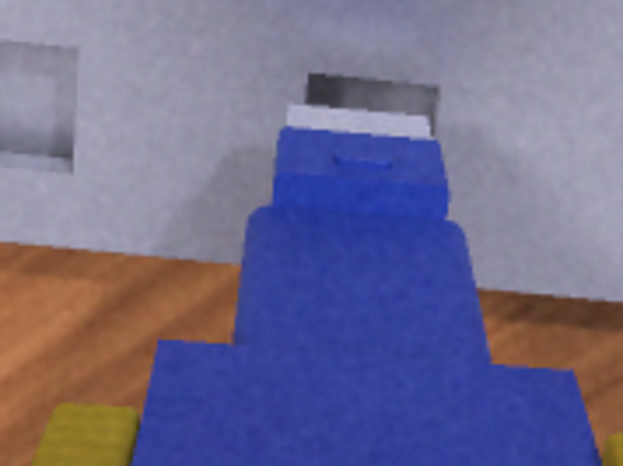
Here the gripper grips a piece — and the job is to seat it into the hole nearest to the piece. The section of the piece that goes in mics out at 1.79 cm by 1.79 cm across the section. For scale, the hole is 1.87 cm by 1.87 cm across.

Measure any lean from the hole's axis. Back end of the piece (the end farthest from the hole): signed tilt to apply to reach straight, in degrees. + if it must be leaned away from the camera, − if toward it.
-5°
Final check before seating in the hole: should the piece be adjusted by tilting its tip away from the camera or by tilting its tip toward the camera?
It should be adjusted by tilting its tip 5° away from the camera.
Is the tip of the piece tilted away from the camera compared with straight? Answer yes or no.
no
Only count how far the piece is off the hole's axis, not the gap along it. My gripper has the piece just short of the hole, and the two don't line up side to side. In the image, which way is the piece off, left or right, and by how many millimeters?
Left, 2.3 mm
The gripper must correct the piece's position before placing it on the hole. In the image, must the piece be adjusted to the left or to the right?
To the right
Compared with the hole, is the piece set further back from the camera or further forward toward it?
Further forward
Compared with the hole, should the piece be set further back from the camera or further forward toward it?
Further back
